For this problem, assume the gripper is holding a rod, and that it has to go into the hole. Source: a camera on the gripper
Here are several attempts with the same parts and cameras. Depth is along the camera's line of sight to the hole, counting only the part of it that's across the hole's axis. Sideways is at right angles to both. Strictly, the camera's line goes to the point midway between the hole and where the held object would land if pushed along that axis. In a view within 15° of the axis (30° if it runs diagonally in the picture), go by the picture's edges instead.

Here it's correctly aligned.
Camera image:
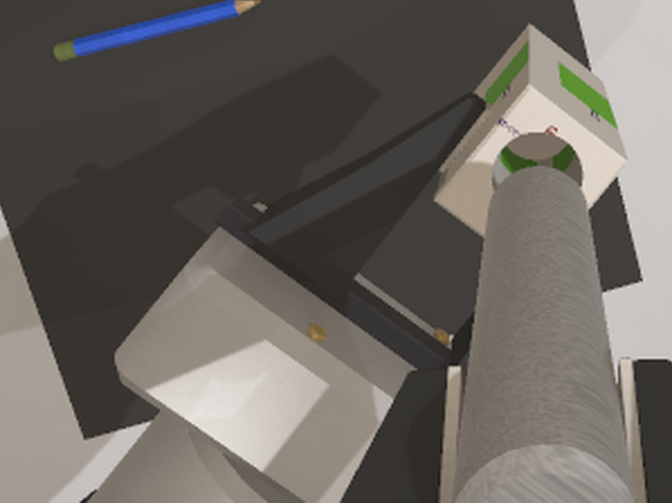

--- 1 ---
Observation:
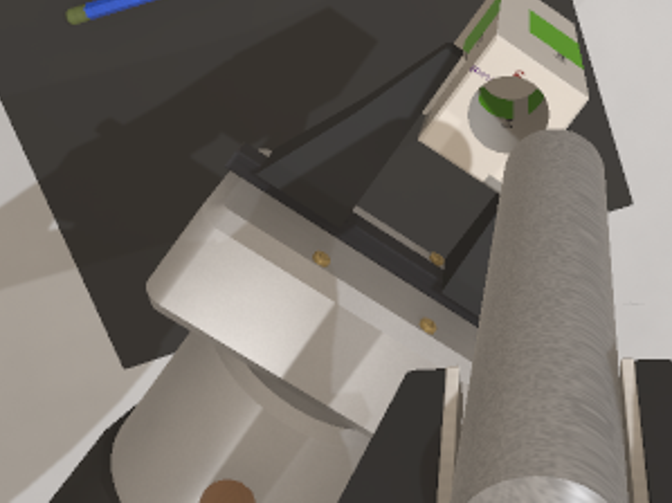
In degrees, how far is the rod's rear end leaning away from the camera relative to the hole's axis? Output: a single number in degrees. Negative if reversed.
+3.1

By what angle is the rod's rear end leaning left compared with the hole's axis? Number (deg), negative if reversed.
+2.7

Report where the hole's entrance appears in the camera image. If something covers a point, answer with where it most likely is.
(508, 115)

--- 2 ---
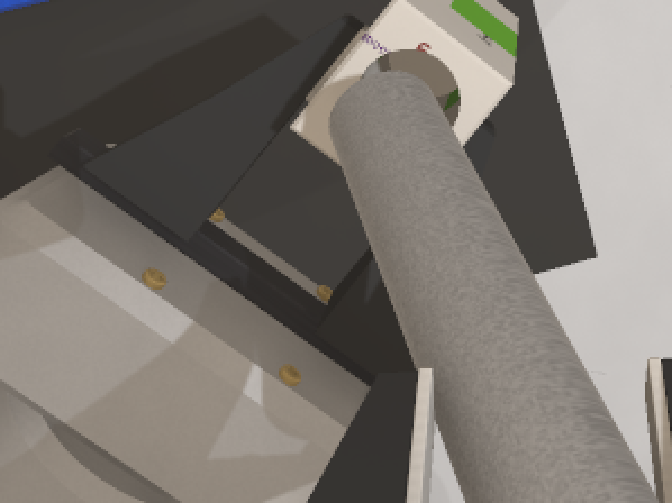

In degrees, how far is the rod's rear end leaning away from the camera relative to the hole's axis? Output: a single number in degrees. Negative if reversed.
+7.2

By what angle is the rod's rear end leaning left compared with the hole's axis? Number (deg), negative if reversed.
-29.7

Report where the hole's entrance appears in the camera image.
(407, 100)

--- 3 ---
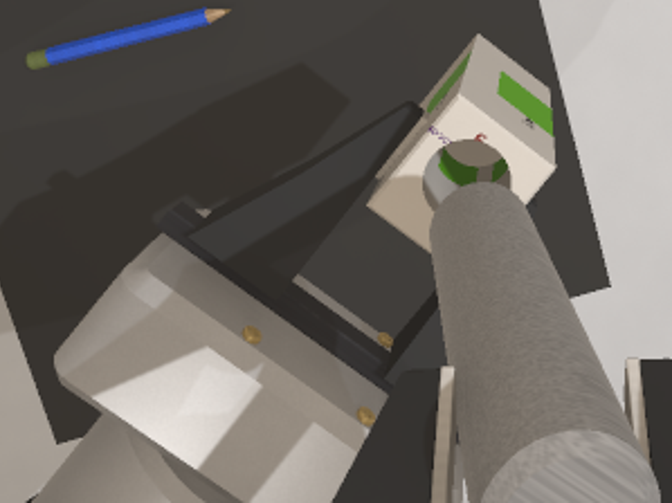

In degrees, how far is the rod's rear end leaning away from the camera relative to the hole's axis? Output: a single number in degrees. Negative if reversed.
-3.6

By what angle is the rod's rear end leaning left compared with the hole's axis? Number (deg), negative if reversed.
-8.4

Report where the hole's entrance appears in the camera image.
(467, 182)

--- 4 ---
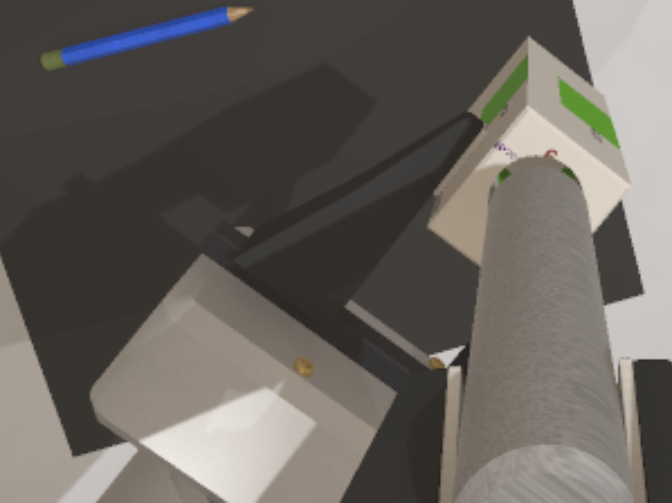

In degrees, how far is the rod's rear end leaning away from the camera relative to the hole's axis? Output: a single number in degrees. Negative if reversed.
0.0

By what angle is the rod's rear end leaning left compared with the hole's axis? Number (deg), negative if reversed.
0.0

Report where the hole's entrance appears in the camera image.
(536, 202)

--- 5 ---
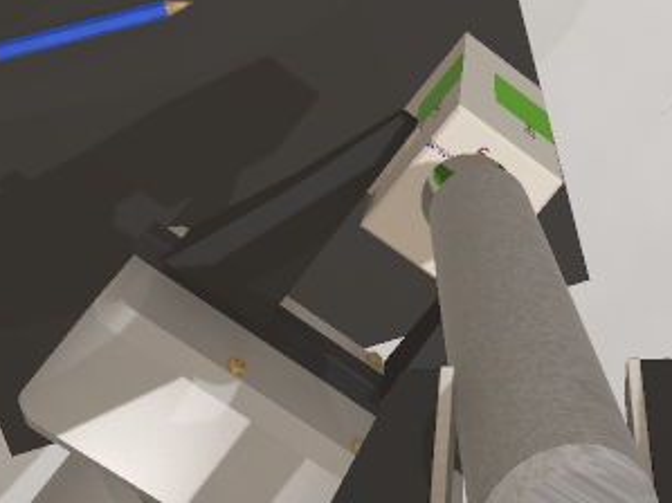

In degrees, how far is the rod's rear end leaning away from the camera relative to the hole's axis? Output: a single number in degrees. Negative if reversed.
-0.7

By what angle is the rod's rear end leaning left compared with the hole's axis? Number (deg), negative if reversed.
-6.1

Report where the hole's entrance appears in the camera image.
(468, 199)

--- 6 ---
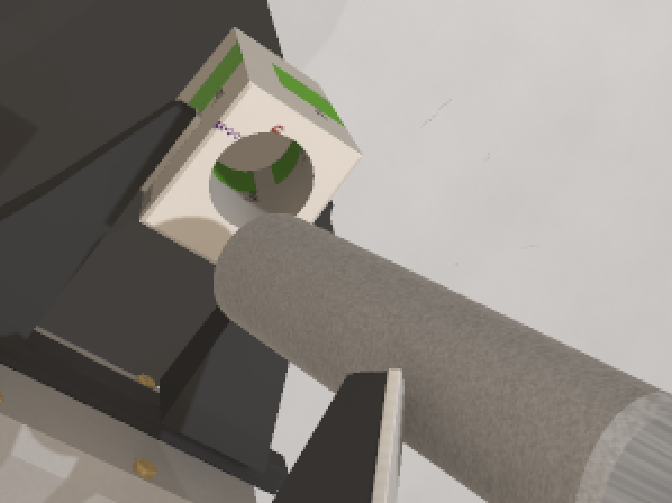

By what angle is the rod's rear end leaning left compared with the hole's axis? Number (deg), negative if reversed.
-21.6

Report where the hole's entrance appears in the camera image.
(262, 181)

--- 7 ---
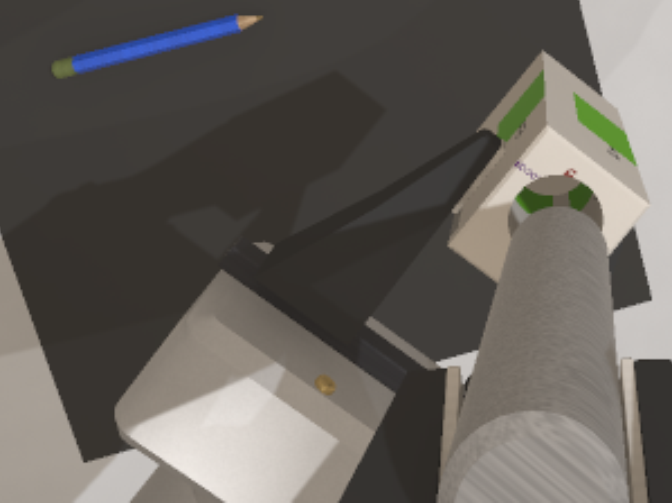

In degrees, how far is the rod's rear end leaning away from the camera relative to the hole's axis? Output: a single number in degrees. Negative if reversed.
-7.6

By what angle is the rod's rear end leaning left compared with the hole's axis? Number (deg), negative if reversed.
+2.7

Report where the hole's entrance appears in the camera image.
(555, 221)
